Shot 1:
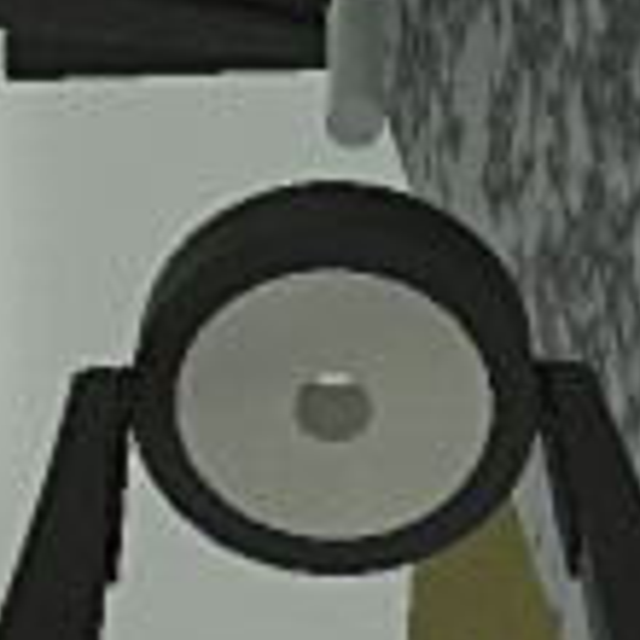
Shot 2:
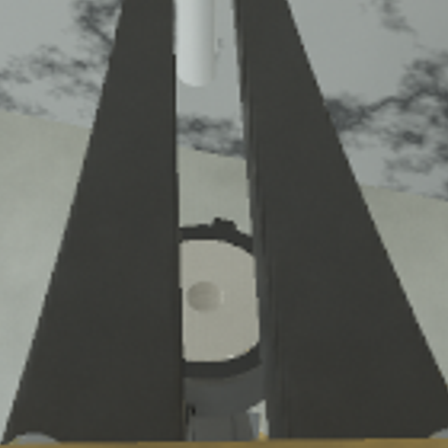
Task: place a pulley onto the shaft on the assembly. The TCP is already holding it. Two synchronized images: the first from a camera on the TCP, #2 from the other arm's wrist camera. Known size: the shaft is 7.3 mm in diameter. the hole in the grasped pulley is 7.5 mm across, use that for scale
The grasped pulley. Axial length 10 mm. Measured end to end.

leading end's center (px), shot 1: (334, 352)
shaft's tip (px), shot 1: (354, 122)
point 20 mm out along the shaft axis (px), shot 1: (353, 195)
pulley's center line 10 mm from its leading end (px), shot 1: (333, 407)
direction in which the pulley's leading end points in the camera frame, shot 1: [0.05, -0.42, 0.91]
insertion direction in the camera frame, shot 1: [0.05, -0.42, 0.91]
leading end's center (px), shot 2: (205, 296)
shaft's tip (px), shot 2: (197, 72)
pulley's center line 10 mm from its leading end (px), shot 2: (204, 329)
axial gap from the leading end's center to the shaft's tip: 58.0 mm
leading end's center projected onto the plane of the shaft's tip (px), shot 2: (205, 79)
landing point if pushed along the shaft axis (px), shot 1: (341, 108)

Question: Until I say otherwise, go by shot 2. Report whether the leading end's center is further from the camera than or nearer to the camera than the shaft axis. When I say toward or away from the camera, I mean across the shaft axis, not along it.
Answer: nearer

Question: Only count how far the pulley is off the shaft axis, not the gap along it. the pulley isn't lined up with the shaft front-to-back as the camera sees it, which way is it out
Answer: forward, toward the camera
